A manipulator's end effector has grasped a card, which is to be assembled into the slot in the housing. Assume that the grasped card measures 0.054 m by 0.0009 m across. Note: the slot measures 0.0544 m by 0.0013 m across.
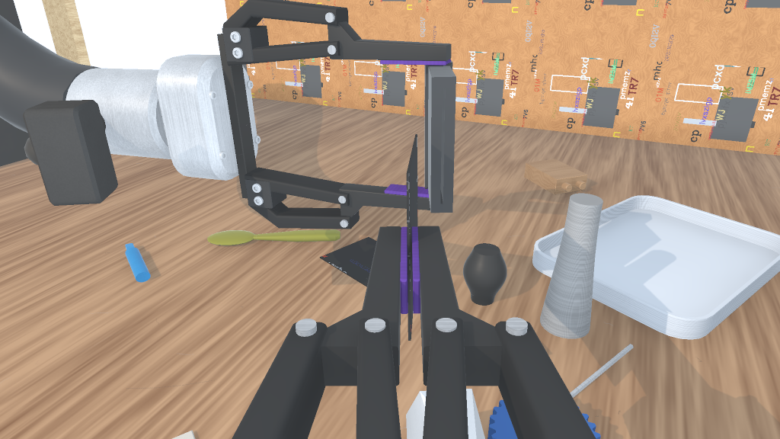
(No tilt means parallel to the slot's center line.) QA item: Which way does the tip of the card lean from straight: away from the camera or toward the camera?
The tip leans 7.3° away from the camera.
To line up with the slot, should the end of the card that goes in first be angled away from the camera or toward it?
toward
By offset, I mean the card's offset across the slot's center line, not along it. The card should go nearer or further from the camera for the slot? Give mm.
Nearer, 17.6 mm.
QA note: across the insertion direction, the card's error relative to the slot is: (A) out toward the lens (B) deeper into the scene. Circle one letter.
B
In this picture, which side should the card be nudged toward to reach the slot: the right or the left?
It should be nudged toward the right.
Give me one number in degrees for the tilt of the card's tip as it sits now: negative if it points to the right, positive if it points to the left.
-1.7°
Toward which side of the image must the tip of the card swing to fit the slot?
Left
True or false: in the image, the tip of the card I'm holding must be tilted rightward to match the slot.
False
